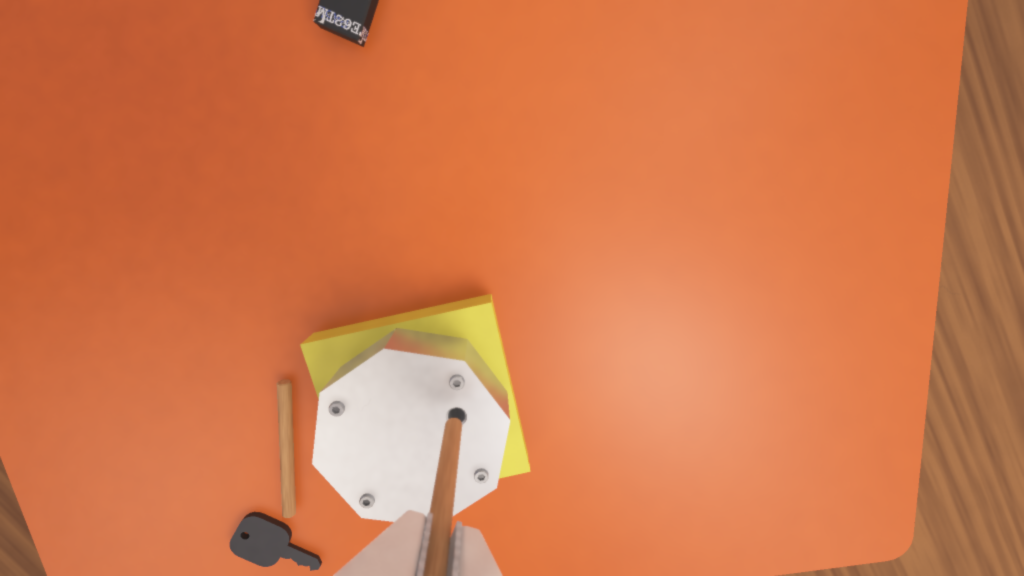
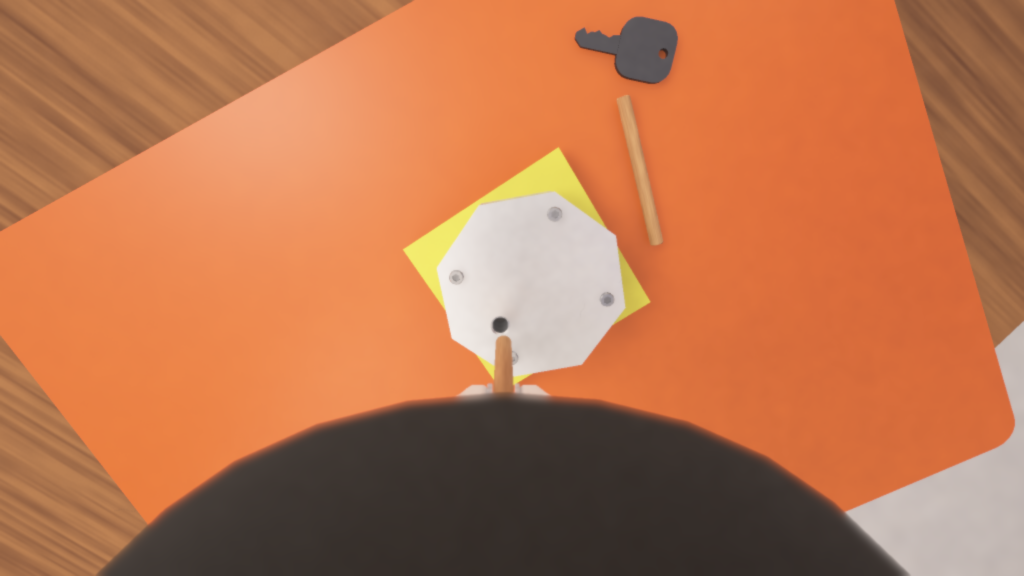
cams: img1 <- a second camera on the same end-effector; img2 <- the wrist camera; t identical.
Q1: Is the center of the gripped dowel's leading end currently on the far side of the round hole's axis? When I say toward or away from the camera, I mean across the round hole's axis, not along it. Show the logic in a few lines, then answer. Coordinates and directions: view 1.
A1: View 1: leading end at (453, 425), round hole at (456, 416)
View 2: leading end at (503, 342), round hole at (500, 325)
Let g be the gap along the axis, d the offset away from view 1's camera, and s the offset to the right in view 1
s ≈ -0.6 mm
In view 1 it looks 2.7 mm out along the axis: 0.47 g + 0.88 d = 2.7
In view 2 it looks 6.0 mm out along the axis: 0.29 g - 0.93 d + 0.22 s = 6.0
Solving: g = 11.4 mm, d = -3.0 mm
Final answer: No
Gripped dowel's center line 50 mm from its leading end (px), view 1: (437, 536)
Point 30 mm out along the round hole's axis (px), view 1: (449, 466)
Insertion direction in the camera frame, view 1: [-0.05, -0.22, 0.97]
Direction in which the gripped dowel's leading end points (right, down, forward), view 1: [-0.05, -0.22, 0.97]
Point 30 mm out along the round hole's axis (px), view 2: (499, 353)
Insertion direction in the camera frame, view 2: [-0.02, -0.21, 0.98]
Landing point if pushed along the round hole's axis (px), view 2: (503, 332)
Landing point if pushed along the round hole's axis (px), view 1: (456, 408)
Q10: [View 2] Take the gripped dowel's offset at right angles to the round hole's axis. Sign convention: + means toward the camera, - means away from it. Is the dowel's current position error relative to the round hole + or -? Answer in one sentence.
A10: The error is -.
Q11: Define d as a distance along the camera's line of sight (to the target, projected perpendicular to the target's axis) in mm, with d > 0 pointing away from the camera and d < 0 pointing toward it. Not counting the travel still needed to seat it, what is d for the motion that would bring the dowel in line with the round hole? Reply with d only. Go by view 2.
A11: -2.9
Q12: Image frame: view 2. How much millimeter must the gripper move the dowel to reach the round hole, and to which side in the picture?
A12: 1.2 mm to the left
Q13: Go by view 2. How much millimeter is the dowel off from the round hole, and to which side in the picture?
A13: 1.2 mm to the right
